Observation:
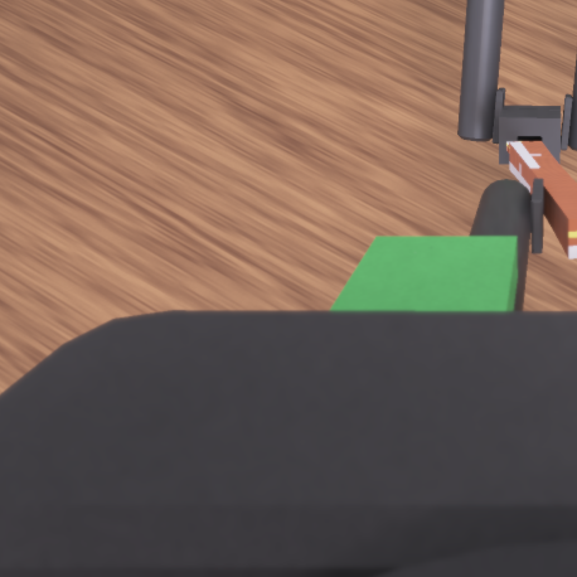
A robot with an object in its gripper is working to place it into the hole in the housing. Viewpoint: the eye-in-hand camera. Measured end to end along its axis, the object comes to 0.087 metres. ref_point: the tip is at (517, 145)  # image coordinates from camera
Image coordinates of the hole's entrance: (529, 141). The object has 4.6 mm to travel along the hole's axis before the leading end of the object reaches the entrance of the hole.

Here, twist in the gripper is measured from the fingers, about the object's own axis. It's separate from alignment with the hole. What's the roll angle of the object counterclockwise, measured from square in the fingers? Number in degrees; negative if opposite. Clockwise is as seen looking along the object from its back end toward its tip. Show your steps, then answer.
Across its tip, its midline runs from (506, 145) to (528, 144)
Square in the fingers, that would run from (506, 145) to (528, 144)
So it's rolled about 0°
Answer: 0
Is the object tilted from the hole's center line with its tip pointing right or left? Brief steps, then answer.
Tip at (517, 145)
50 mm back along its center line: (552, 188)
If it were straight, that would be at (506, 190)
The difference has a component of 45.9 px right
At about 4.53 px/mm, that's 45.9 / 4.53 = 10.1 mm
Its back end leans asin(10.1 / 50) = 12° that way, so its tip points left
Answer: Left
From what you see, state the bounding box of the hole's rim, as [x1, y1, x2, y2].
[516, 135, 542, 147]
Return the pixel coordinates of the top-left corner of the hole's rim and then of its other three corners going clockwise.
(516, 135), (542, 136), (542, 147), (516, 146)
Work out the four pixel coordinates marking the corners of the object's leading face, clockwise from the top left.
(505, 141), (528, 140), (528, 148), (506, 149)
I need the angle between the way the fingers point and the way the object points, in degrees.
12 degrees
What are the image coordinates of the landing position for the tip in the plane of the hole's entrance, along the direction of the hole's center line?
(518, 141)
